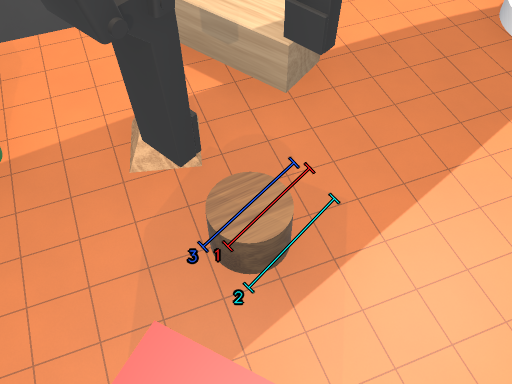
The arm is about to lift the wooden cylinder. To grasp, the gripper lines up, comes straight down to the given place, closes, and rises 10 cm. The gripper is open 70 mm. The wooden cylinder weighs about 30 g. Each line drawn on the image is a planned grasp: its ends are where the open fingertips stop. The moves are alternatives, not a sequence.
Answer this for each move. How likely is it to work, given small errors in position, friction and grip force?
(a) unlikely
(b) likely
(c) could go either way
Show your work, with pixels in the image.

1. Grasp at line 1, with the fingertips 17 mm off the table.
Open fingertips: (227, 246) and (309, 168)
Way in: a finger hits the wooden cylinder at (240, 243).
Answer: a

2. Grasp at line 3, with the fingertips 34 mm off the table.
Open fingertips: (202, 246) and (293, 162)
Way in: clear.
Between the pads: nothing. They close 3 mm short of it.
Answer: a
